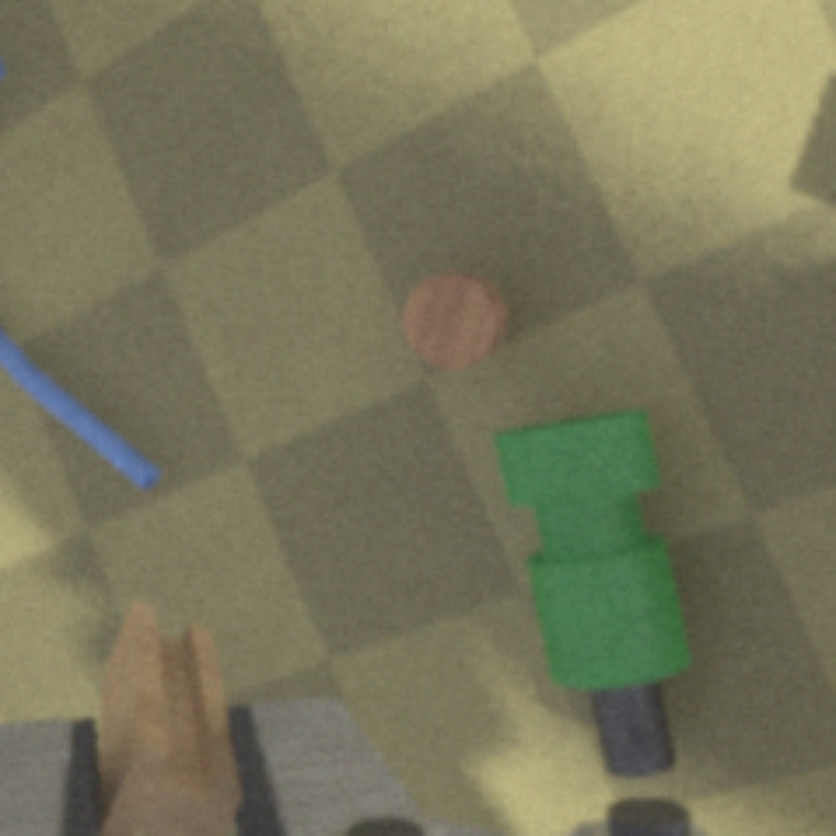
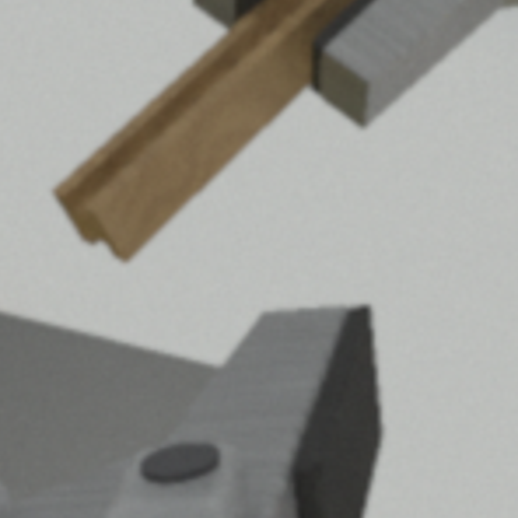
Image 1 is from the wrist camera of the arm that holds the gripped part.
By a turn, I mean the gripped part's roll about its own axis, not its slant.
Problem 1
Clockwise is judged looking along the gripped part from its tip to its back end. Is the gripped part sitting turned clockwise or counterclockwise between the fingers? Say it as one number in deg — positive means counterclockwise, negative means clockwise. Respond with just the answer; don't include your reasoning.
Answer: 27
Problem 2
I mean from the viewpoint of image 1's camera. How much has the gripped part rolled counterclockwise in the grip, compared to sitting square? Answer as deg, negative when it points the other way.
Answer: -27
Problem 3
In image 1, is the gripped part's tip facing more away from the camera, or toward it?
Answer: Away
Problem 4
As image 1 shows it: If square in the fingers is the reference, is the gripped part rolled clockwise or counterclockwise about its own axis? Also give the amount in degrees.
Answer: 27° clockwise
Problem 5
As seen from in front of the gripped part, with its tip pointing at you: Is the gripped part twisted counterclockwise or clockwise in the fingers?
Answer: Counterclockwise
